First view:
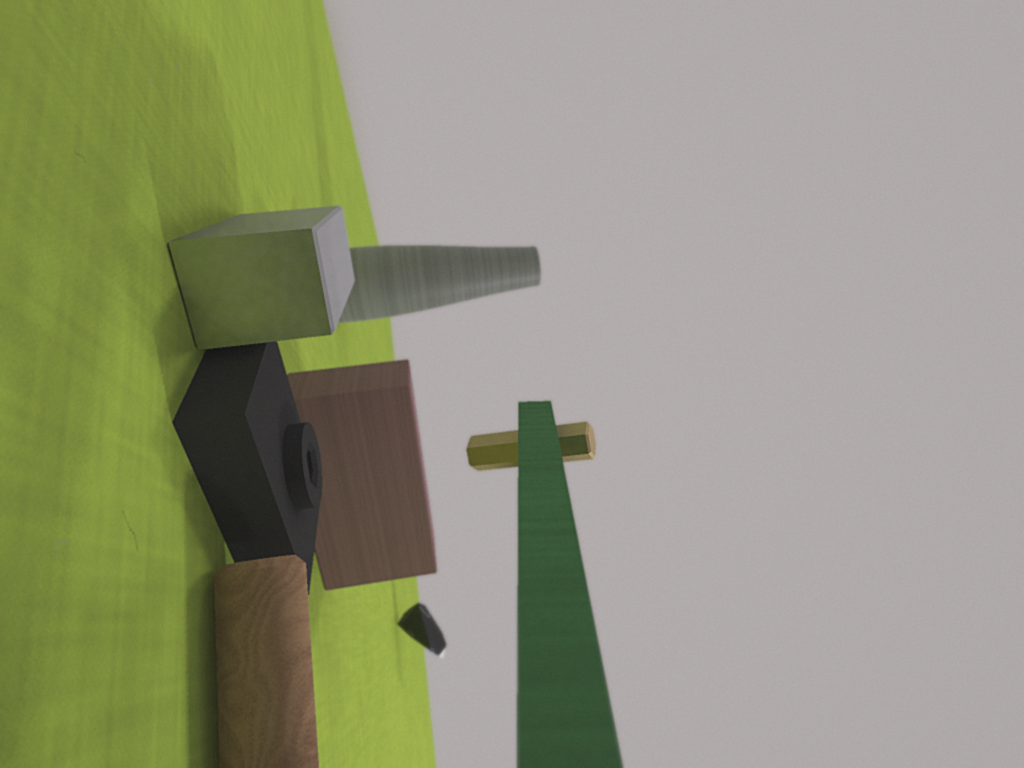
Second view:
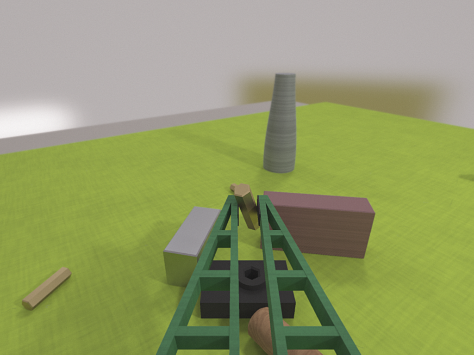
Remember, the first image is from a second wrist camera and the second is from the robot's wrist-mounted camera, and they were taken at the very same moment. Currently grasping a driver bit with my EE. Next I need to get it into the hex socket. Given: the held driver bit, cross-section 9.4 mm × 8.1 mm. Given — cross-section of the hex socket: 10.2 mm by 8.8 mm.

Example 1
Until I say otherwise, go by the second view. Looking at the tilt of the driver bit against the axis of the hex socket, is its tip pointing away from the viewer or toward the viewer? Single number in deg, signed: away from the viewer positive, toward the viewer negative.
22
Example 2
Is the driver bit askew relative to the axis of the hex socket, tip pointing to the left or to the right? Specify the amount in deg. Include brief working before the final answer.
Tip at (254, 224)
30 mm back along its center line: (242, 190)
If it were straight, that would be at (256, 177)
The difference has a component of 13.8 px to the left
At about 1.94 px/mm, that's 13.8 / 1.94 = 7.1 mm
Its rear end leans asin(7.1 / 30) = 14° that way, so its tip points to the right
Answer: right, 14 degrees
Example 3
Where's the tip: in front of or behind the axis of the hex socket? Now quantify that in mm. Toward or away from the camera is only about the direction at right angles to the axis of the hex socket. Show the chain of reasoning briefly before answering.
The second view: tip at (254, 224), hex socket at (251, 272)
The first view: tip at (472, 453), hex socket at (312, 464)
Let g be the gap along the axis, d the offset away from the second view's camera, and s the offset to the right in the second view
s ≈ 0.9 mm
In the second view it looks 26.7 mm out along the axis: 0.72 g + 0.69 d = 26.7
In the first view it looks 39.0 mm out along the axis: 0.98 g + 0.17 d + 0.12 s = 39.0
Solving: g = 40.3 mm, d = -3.3 mm
Answer: in front, 3.3 mm
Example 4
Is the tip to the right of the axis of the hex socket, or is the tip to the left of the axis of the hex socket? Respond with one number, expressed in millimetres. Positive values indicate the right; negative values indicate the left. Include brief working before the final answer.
Tip at (254, 224), hex socket at (251, 272)
Gap along the axis ≈ 40.3 mm
Pushed straight in, it lands at (252, 276)
Its miss has a component of 1.5 px to the right
Scale that way ≈ 1.56 px/mm
Offset = 1.5 / 1.56 = 1.0 mm
Answer: 1.0
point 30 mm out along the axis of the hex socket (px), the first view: (431, 448)
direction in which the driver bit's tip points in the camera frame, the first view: [-0.93, 0.14, 0.33]
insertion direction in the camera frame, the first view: [-0.99, 0.12, -0.11]
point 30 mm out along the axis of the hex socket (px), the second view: (252, 235)
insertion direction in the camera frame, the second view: [0.00, 0.90, 0.43]
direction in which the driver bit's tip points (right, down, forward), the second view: [0.27, 0.67, 0.69]
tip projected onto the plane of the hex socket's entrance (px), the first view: (311, 475)
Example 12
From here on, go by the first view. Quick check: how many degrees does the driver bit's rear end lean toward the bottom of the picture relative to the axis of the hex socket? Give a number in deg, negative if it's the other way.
1
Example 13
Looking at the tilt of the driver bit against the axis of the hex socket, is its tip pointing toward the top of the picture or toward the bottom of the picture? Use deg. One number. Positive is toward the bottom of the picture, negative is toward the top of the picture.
-1
